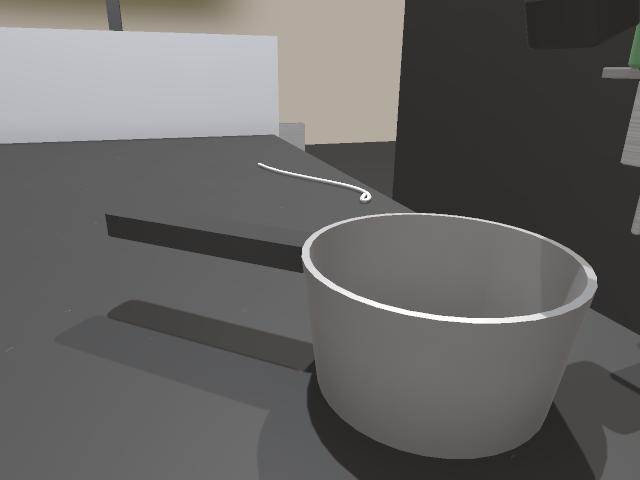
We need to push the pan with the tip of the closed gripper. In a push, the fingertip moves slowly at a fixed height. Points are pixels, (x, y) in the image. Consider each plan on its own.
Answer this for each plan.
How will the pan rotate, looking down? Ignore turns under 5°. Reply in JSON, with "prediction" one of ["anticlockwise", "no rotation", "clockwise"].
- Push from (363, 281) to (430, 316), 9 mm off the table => {"prediction": "clockwise"}
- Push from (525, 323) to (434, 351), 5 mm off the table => {"prediction": "no rotation"}
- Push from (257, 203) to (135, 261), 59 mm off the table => {"prediction": "anticlockwise"}
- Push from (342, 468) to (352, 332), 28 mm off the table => {"prediction": "clockwise"}
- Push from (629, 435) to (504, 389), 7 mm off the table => {"prediction": "no rotation"}
